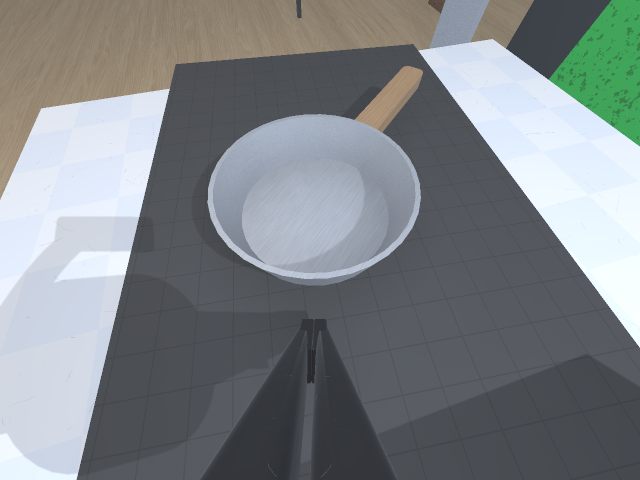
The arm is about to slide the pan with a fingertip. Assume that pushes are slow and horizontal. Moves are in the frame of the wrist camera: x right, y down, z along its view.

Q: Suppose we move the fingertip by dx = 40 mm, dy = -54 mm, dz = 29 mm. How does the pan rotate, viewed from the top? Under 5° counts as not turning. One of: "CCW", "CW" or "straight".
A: CCW

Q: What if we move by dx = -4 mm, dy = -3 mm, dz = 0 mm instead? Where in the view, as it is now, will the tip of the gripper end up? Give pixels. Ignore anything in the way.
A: (308, 327)

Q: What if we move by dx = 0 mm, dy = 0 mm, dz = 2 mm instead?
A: (314, 331)

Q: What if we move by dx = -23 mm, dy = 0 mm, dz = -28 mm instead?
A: (266, 354)

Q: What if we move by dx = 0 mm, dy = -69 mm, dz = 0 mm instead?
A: (313, 219)

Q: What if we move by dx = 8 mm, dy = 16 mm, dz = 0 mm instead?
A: (327, 357)
